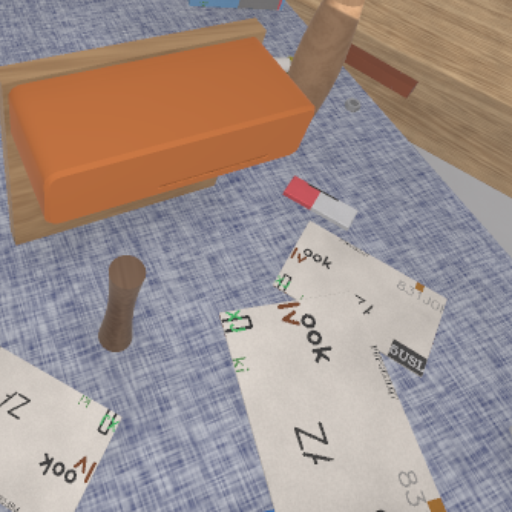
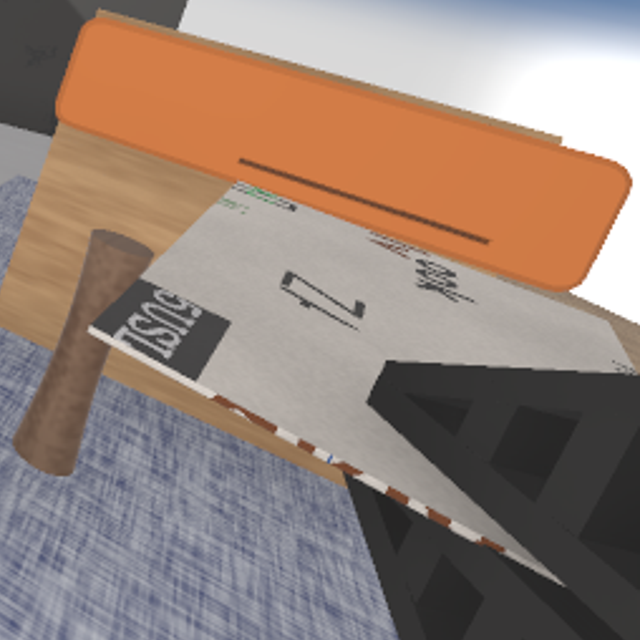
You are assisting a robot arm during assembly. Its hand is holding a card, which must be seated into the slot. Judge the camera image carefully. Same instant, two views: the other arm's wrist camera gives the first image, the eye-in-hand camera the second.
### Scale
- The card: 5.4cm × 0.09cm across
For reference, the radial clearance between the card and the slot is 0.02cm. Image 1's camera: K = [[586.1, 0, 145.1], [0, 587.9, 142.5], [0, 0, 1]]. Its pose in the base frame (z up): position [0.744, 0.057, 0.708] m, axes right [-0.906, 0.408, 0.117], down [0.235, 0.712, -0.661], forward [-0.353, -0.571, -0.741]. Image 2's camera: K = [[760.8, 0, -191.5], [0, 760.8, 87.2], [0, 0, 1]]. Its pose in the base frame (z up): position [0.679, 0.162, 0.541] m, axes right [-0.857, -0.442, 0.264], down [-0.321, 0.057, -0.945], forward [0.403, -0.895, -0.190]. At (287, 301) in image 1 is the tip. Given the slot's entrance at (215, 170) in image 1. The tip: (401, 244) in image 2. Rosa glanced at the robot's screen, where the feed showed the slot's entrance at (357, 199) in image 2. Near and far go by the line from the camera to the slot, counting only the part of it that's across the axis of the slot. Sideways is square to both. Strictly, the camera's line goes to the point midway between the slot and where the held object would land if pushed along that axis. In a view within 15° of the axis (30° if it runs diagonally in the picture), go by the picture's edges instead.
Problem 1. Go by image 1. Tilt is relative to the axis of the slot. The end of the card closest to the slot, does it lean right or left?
It leans right.
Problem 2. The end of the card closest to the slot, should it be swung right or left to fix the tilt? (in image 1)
It should be swung left.
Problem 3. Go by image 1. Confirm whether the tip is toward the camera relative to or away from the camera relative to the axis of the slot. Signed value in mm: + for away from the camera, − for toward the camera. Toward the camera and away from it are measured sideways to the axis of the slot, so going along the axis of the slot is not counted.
-4.7
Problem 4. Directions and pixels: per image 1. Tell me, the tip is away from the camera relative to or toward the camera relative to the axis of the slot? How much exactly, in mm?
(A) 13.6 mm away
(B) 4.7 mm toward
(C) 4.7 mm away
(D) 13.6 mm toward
B
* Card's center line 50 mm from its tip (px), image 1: (341, 452)
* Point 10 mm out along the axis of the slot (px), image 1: (226, 188)
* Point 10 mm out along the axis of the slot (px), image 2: (365, 207)
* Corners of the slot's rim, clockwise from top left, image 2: (244, 159), (484, 238), (482, 243), (243, 164)
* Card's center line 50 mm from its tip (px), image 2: (390, 344)
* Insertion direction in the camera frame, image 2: [0.44, -0.06, 0.90]
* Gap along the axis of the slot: 64.6 mm
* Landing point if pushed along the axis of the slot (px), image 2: (335, 183)
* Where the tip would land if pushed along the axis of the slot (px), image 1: (205, 170)
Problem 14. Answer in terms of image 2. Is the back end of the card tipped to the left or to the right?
left
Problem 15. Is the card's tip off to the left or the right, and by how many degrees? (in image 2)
The right, 13°
